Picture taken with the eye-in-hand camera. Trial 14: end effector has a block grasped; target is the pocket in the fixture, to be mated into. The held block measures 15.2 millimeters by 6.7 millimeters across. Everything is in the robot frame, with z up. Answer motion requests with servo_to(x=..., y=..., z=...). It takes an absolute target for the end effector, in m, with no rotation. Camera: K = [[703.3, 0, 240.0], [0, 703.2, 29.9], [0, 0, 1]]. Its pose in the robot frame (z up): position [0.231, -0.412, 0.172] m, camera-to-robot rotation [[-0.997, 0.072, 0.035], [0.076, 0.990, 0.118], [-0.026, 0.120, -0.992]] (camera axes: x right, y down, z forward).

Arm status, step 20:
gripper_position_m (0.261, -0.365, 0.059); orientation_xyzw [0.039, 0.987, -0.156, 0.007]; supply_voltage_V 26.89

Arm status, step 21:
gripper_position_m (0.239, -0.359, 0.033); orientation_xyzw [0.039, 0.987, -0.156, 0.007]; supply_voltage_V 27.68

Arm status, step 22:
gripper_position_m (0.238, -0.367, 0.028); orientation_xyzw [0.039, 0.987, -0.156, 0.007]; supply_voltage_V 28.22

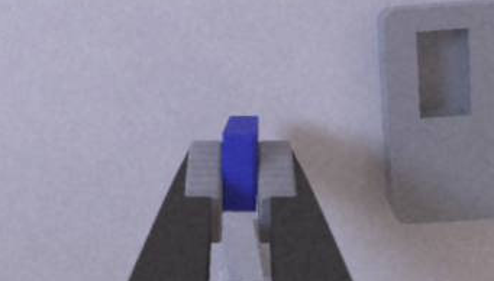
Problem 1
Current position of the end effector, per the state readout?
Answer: (0.238, -0.367, 0.028)
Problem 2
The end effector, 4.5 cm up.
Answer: servo_to(x=0.238, y=-0.367, z=0.073)
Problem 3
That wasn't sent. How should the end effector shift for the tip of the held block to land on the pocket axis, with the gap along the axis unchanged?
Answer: servo_to(x=0.191, y=-0.381, z=0.028)
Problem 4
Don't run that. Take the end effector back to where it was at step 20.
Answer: servo_to(x=0.261, y=-0.365, z=0.059)
